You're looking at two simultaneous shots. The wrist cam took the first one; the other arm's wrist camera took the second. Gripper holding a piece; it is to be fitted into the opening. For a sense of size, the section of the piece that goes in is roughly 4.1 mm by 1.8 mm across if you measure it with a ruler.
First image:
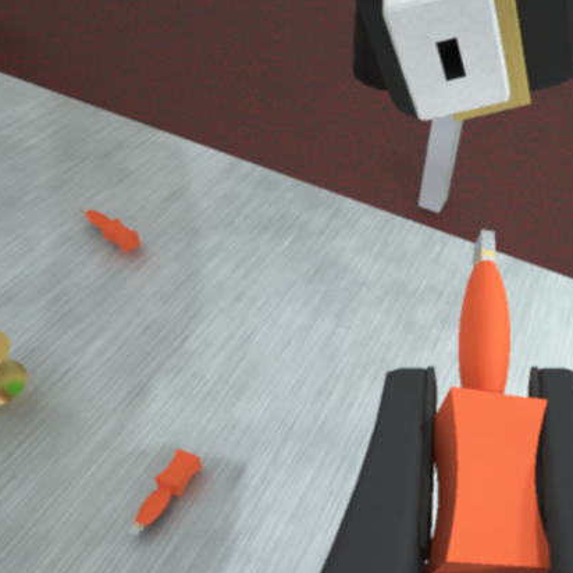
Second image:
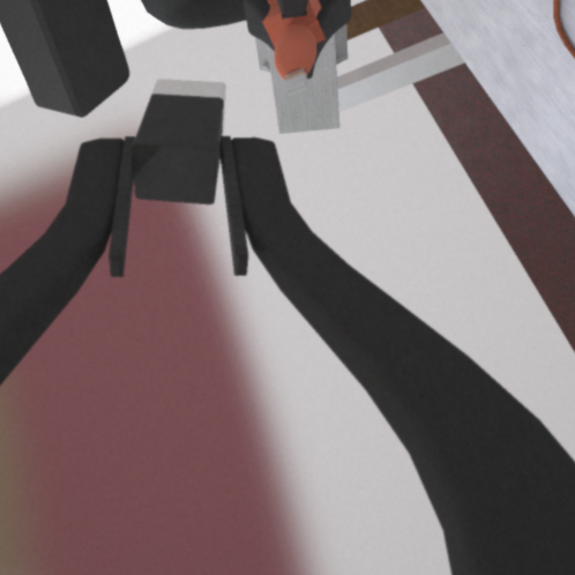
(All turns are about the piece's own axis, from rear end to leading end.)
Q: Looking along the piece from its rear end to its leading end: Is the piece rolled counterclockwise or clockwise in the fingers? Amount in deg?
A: Clockwise, 17 degrees

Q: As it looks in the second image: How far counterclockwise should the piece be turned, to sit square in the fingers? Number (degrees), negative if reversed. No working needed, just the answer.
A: -17

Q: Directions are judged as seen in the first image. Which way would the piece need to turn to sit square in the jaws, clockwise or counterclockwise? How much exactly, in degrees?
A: Counterclockwise, 17 degrees

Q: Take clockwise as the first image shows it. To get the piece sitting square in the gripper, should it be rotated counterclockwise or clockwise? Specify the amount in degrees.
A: Counterclockwise, 17 degrees
